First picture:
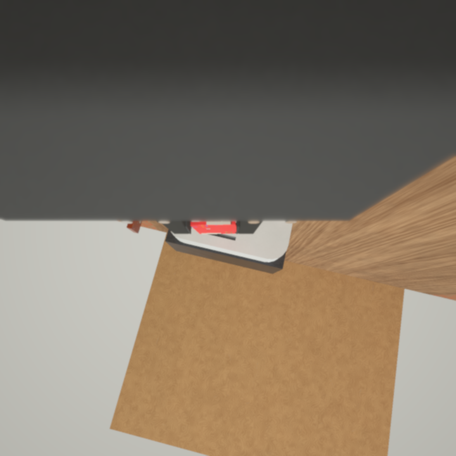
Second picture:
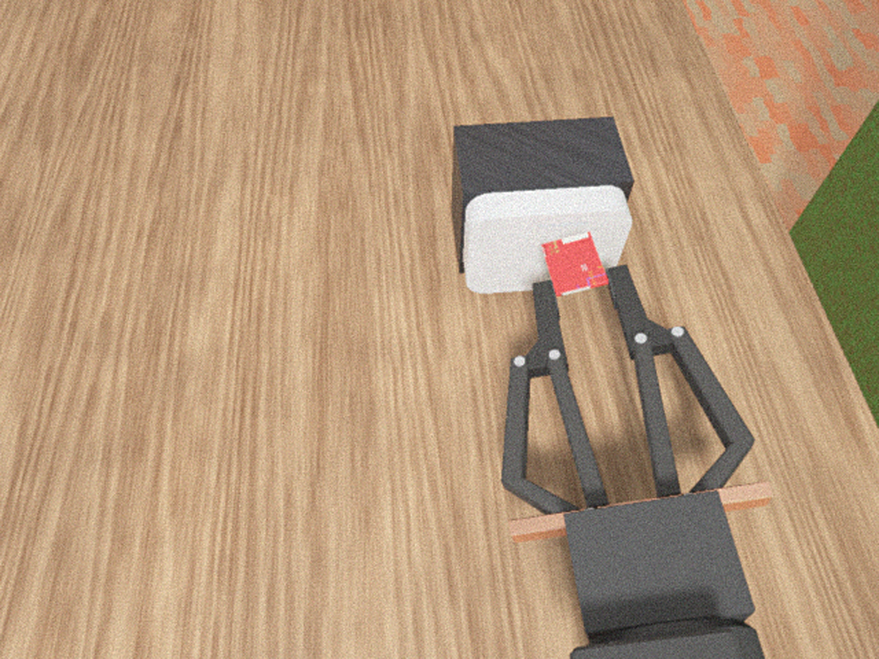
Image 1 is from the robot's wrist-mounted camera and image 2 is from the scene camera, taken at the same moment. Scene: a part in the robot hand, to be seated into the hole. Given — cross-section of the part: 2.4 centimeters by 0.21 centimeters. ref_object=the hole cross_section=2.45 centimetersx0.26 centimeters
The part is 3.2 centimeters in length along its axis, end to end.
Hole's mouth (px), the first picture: [217, 234]
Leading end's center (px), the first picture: [218, 232]
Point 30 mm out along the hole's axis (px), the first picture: [215, 223]
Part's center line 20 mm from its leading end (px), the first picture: [215, 226]
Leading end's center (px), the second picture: [565, 239]
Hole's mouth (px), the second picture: [563, 224]
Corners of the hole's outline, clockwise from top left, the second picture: [539, 224], [588, 221], [587, 224], [539, 228]
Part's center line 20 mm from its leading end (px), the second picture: [575, 269]
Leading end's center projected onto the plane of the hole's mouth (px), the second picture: [562, 224]
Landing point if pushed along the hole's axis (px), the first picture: [219, 235]

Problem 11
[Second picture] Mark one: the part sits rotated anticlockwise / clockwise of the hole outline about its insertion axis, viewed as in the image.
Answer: anticlockwise

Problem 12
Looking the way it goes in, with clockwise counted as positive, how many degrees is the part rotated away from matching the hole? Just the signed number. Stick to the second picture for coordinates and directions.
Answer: -13

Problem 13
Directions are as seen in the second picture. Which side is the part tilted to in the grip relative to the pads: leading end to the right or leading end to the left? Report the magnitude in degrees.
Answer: Left, 4°

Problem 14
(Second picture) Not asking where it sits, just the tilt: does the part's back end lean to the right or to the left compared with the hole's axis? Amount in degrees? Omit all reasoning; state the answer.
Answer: Right, 4°

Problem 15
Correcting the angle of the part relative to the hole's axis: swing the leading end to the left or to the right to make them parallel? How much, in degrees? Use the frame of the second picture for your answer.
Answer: Right, 4°

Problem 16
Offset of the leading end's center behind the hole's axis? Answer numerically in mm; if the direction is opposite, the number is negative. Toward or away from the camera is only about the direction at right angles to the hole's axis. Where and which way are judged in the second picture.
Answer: -0.3

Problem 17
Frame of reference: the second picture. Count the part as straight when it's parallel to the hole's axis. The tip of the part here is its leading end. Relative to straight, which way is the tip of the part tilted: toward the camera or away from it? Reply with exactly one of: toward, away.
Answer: away

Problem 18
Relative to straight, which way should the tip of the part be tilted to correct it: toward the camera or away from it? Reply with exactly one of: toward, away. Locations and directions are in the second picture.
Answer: toward

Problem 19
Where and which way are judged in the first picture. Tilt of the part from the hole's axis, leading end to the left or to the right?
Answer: Right
